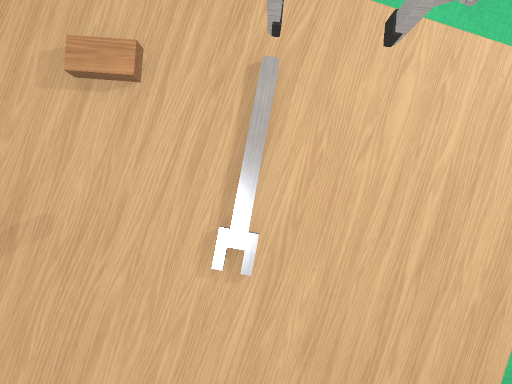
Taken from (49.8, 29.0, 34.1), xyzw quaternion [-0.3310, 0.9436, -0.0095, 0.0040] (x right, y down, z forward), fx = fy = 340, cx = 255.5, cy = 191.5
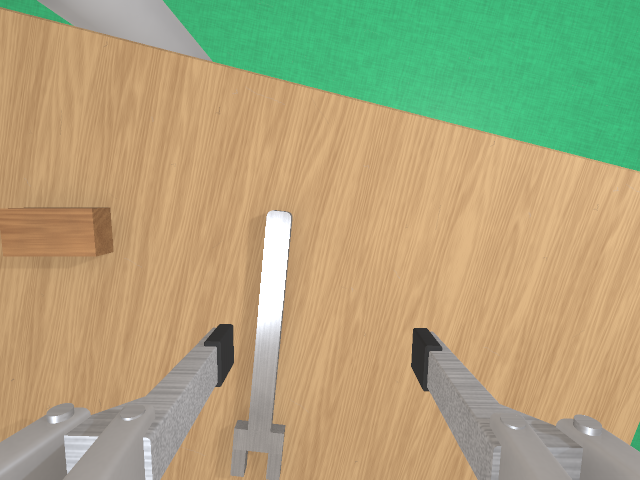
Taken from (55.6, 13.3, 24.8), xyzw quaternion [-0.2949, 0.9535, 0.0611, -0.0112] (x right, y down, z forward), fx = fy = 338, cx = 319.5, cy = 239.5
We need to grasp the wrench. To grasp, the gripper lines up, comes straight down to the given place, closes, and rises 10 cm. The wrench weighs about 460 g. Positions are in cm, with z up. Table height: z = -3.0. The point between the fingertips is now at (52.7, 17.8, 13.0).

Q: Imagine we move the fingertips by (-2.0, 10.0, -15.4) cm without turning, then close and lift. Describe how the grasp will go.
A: It's held firmly, and lifts cleanly.

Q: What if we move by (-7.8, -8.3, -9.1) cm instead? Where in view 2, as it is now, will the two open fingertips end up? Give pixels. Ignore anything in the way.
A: (450, 244) and (555, 246)

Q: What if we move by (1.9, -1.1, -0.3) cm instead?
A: (207, 288) and (384, 292)

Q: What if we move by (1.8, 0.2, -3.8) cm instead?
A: (220, 292) and (357, 294)

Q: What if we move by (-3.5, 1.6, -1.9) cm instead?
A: (293, 398) and (443, 401)

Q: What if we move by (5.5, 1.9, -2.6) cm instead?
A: (121, 285) and (269, 288)

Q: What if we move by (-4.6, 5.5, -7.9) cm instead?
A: (282, 398) and (386, 400)

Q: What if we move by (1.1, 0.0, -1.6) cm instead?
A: (221, 313) and (380, 316)
